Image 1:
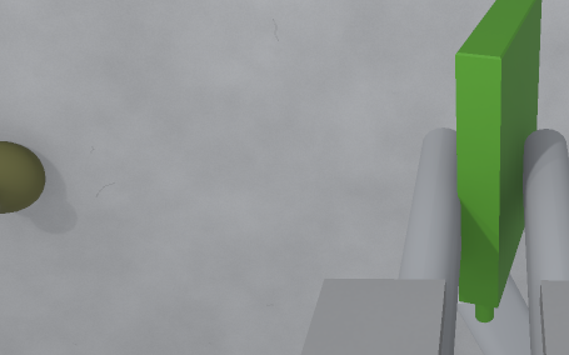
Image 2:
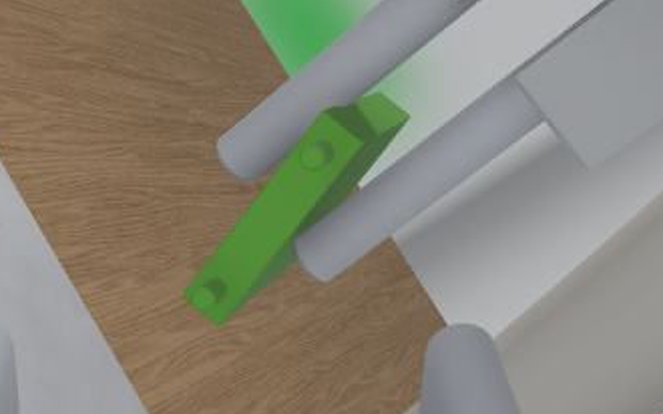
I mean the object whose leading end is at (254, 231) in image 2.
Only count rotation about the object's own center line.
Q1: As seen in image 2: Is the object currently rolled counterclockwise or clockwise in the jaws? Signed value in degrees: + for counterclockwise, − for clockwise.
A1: +13.4
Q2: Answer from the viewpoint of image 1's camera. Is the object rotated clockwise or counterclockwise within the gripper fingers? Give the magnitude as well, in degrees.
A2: clockwise, 13.4 degrees
